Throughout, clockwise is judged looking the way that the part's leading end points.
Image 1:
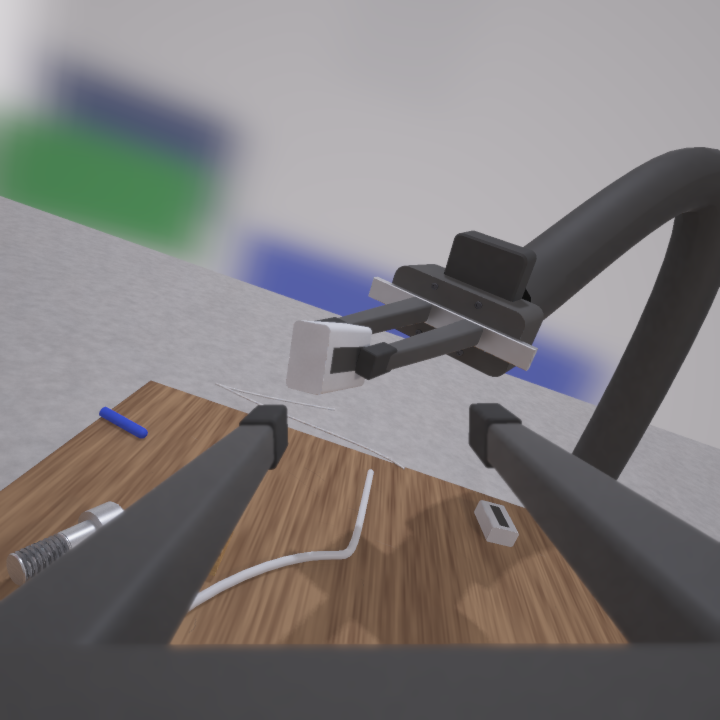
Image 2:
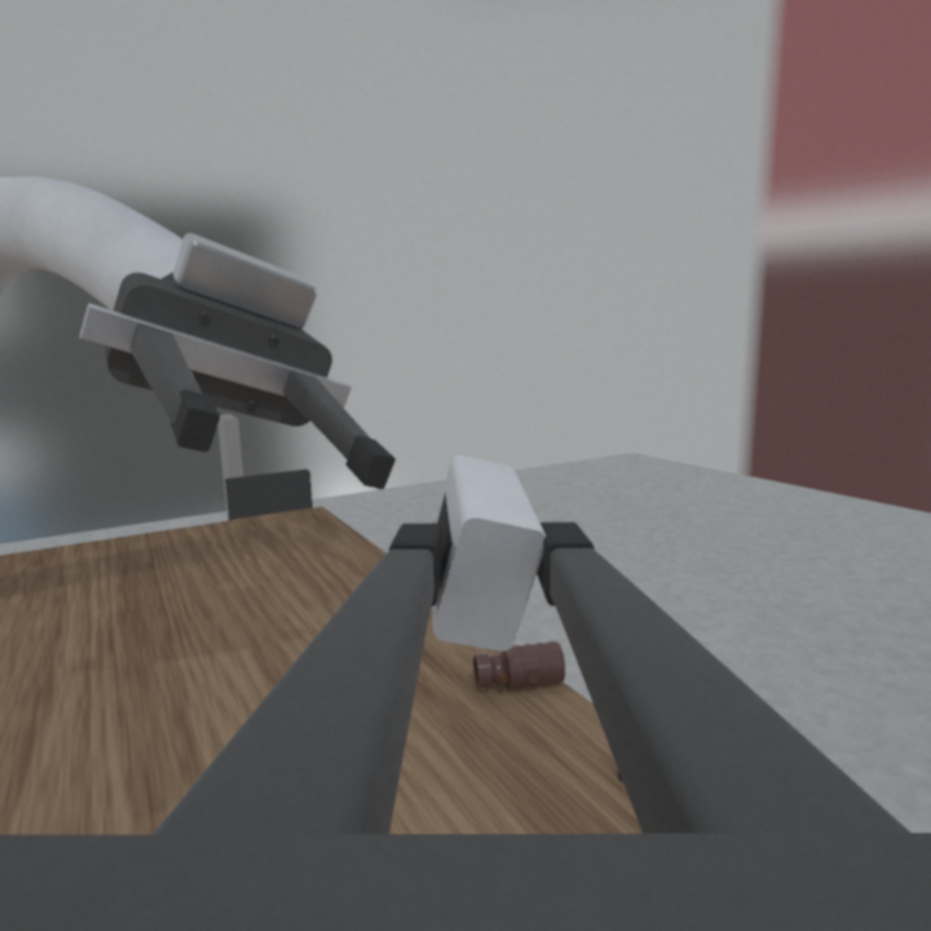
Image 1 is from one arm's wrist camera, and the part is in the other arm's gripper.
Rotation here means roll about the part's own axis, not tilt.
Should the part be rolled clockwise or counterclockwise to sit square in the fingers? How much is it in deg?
Counterclockwise, 15 degrees
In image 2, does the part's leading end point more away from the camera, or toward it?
Away
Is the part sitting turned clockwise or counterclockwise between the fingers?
Clockwise
